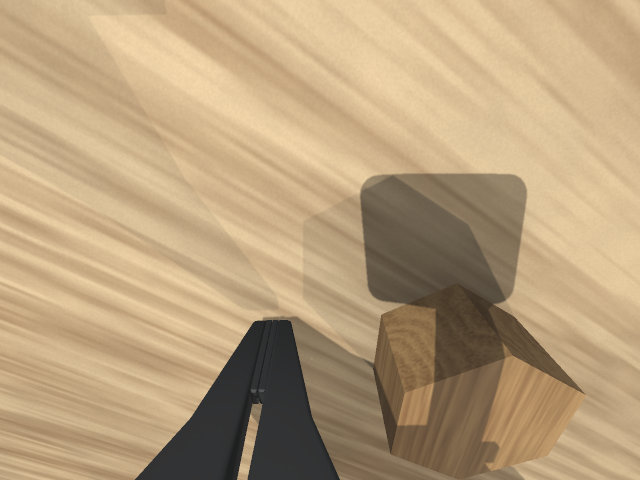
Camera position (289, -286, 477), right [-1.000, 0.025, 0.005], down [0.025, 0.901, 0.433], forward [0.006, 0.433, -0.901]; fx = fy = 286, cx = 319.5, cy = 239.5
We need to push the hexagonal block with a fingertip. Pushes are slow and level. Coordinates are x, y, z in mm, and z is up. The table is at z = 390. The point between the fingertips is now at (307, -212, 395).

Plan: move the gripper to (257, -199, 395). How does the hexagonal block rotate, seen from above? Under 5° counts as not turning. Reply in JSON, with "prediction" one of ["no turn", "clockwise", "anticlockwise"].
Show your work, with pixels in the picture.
The push goes from (273, 325) to (404, 347).
In the picture, it goes mostly right.
The center of mass is at (457, 379). Projected to the push's height, it's at (444, 353).
The push's line passes through the center of mass.
Pushing right, through the center of mass, slides it with almost no turn.
Answer: {"prediction": "no turn"}

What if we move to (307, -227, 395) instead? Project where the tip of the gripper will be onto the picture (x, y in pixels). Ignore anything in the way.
(269, 292)
